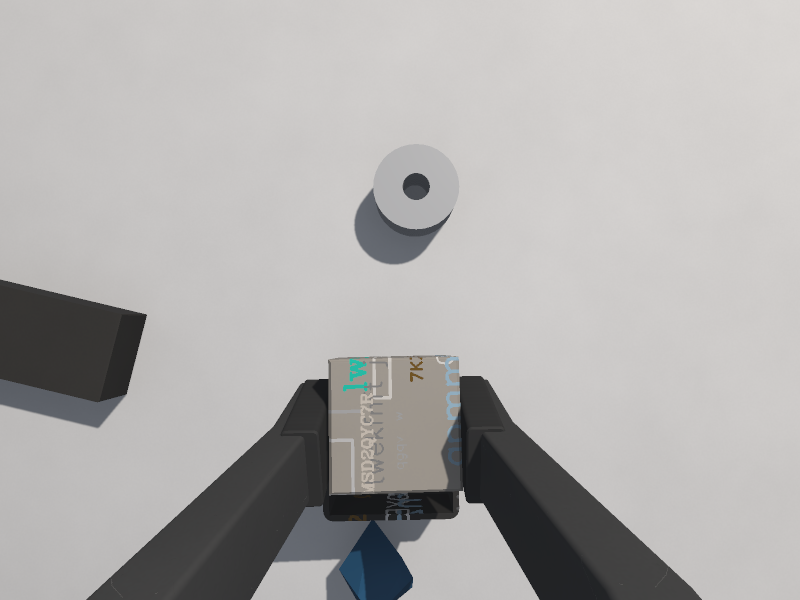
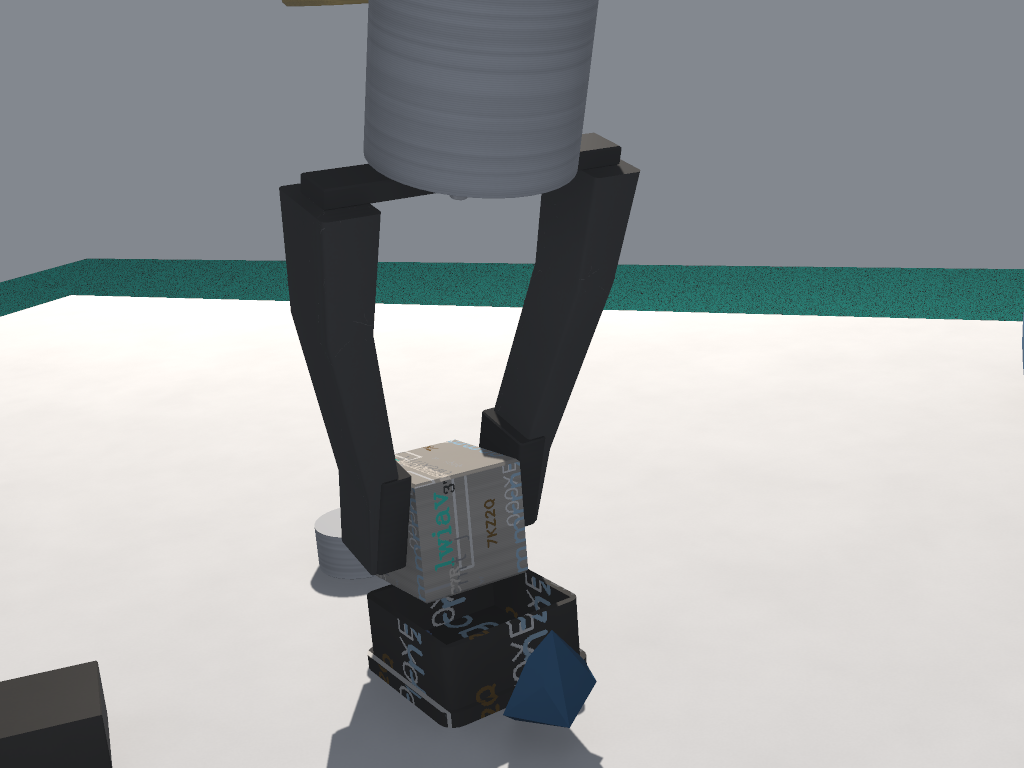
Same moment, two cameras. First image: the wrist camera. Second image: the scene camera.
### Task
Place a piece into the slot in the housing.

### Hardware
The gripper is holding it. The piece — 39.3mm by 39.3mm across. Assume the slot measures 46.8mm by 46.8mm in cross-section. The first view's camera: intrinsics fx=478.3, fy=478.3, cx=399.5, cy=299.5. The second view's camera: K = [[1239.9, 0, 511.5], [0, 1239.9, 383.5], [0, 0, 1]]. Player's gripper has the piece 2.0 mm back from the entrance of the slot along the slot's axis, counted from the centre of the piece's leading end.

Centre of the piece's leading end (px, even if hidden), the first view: (393, 408)
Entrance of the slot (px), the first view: (389, 451)
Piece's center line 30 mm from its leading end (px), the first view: (394, 420)
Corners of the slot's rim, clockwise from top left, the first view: (327, 390), (450, 387), (453, 512), (329, 515)
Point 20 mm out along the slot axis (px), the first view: (388, 467)
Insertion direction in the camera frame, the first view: [0.00, 0.04, 1.00]
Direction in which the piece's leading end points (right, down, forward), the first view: [-0.03, 0.10, 0.99]
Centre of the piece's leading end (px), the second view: (447, 572)
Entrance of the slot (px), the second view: (469, 595)
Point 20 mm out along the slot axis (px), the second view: (464, 538)
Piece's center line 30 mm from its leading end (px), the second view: (438, 487)
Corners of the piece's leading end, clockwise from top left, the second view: (371, 573), (464, 545), (524, 572), (427, 603)
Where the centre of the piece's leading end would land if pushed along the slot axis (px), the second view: (447, 578)
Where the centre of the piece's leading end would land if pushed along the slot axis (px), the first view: (393, 407)
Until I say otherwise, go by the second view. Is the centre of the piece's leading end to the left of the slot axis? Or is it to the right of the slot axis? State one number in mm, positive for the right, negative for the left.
-6.8
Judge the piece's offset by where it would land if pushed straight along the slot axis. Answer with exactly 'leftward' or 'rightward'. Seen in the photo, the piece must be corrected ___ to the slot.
rightward
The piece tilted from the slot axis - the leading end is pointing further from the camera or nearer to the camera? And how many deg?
Nearer, 4°
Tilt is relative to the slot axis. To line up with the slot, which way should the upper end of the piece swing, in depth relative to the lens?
Toward the lens
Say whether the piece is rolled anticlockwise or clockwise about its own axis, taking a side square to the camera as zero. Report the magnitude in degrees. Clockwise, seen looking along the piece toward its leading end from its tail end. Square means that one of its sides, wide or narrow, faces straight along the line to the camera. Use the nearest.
Anticlockwise, 29°
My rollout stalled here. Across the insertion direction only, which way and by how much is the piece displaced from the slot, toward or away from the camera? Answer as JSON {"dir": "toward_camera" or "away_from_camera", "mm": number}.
{"dir": "away_from_camera", "mm": 15.0}
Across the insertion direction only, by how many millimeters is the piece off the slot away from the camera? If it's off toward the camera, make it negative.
+15.0 mm
